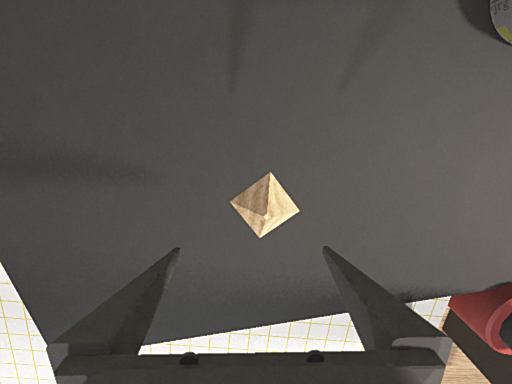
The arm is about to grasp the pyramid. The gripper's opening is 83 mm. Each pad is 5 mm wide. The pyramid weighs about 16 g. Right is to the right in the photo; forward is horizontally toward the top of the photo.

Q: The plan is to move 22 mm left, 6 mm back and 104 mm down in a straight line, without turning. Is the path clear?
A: No
